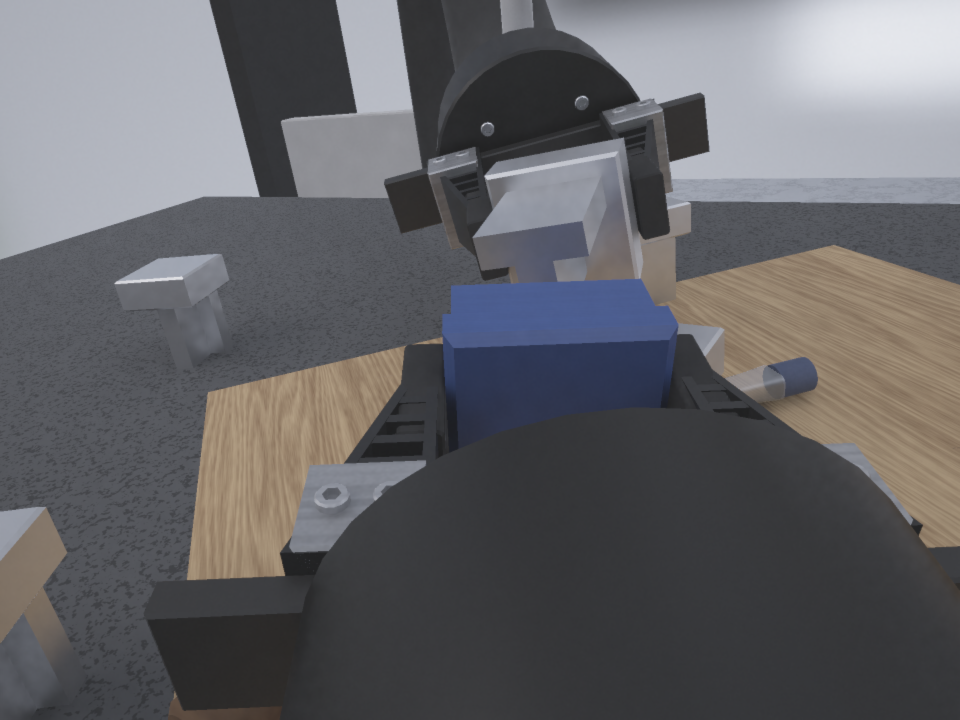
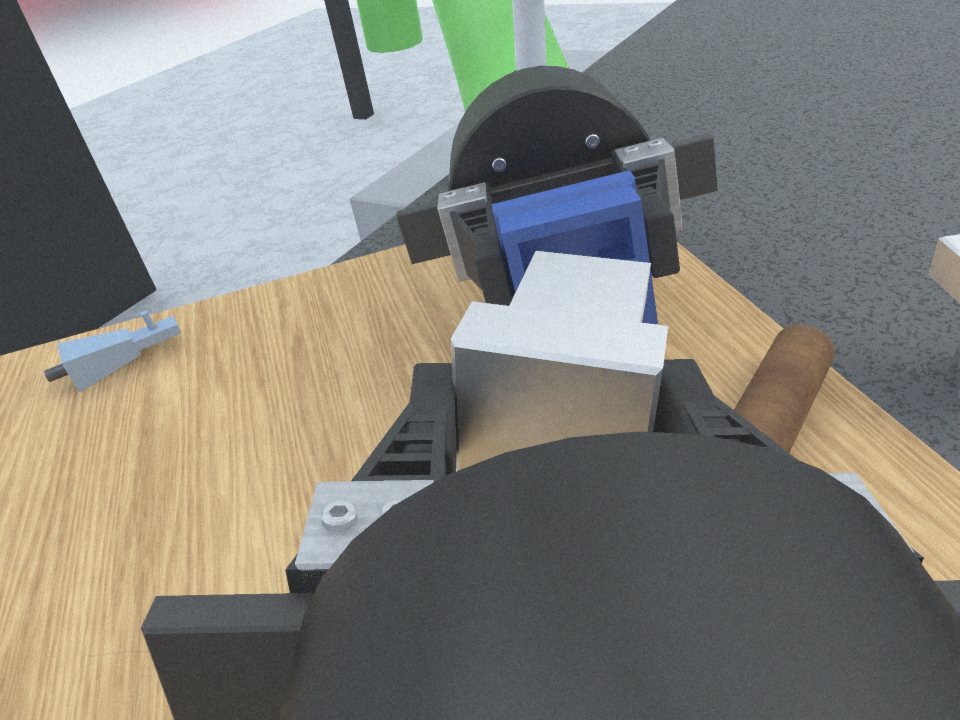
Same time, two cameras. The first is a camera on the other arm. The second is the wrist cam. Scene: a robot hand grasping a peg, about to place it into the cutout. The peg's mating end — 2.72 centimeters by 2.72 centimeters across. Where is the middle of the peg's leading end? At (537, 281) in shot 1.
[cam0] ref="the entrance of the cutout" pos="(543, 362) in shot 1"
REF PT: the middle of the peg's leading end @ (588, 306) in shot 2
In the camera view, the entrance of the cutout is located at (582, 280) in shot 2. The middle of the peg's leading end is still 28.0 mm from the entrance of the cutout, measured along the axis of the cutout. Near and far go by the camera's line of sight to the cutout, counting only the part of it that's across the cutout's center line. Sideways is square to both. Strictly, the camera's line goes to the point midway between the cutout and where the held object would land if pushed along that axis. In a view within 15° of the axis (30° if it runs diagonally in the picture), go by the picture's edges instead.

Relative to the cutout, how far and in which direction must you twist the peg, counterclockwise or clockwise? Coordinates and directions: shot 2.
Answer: Twist it 13.5° counterclockwise.

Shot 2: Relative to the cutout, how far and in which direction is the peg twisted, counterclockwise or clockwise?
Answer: It's twisted 13.5° clockwise.

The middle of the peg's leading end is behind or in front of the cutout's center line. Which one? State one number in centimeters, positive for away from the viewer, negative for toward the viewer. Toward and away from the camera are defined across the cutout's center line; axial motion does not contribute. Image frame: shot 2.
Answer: -0.6

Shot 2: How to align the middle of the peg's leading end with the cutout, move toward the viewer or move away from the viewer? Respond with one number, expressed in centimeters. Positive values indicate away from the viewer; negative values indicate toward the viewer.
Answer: 0.6
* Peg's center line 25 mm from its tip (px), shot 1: (555, 243)
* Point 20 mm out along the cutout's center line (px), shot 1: (534, 318)
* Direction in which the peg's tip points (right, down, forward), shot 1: [-0.26, 0.51, -0.82]
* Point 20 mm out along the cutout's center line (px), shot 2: (593, 311)
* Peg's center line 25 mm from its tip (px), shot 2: (571, 362)
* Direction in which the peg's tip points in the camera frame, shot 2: [0.27, -0.55, 0.79]
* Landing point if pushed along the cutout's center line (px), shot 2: (573, 262)
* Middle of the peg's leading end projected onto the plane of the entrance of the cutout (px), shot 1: (551, 338)

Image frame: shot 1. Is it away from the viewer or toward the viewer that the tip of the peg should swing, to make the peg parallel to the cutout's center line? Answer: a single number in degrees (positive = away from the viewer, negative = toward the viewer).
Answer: 4.3

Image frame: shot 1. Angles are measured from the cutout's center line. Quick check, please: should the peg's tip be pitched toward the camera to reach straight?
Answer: No
